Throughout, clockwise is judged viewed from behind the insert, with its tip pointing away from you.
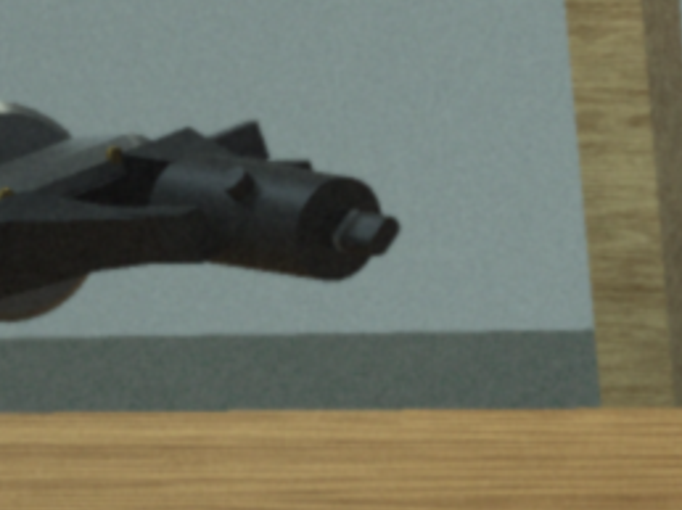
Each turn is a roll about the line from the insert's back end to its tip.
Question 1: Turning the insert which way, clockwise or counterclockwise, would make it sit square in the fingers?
counterclockwise
